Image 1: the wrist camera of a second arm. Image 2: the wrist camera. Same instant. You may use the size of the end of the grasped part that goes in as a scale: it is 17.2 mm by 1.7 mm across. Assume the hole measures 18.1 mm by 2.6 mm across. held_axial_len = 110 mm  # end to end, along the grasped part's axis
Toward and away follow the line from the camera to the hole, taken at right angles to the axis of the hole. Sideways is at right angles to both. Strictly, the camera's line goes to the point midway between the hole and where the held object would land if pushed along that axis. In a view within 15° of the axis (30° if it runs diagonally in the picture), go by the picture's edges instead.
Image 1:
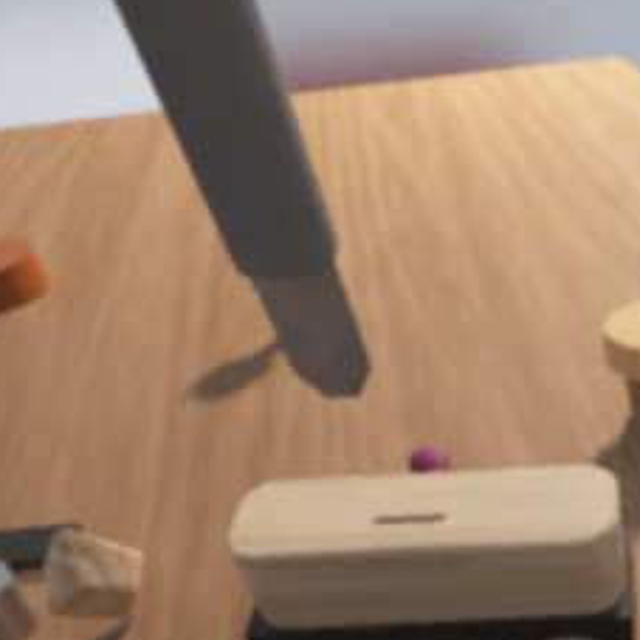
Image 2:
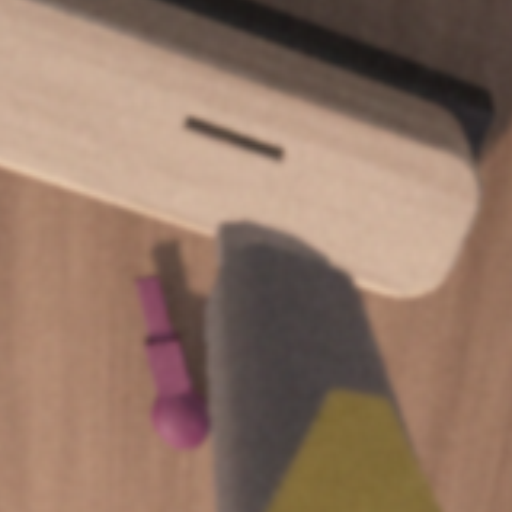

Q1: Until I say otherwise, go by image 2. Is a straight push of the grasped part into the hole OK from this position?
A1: No. Swing the grasped part's rear end 2° left and 6° to the far side, pivoting on its leading end. Move the grasped part 5 mm left and 2 mm to the near side. Then slide it straight in.
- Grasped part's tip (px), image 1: (344, 396)
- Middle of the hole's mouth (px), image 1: (409, 519)
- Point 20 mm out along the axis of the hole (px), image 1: (388, 455)
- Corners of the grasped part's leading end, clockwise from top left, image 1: (328, 396), (361, 394), (360, 396), (327, 398)
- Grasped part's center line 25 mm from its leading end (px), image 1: (305, 299)
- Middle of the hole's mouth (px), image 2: (235, 138)
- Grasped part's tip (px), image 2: (269, 229)
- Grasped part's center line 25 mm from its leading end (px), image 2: (279, 281)
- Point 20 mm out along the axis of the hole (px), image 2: (235, 178)
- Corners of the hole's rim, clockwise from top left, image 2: (188, 114), (286, 149), (281, 162), (183, 127)
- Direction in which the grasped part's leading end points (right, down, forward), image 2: [-0.13, -0.39, 0.91]
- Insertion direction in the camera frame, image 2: [-0.09, -0.48, 0.88]
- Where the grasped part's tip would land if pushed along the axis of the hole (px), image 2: (266, 148)
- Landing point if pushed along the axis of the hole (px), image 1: (387, 520)

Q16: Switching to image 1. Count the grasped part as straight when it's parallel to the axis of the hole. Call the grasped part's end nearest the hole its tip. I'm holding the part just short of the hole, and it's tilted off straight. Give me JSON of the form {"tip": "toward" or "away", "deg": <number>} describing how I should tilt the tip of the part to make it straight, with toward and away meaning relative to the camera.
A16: {"tip": "toward", "deg": 6}

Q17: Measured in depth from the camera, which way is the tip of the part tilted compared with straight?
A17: Away from the camera
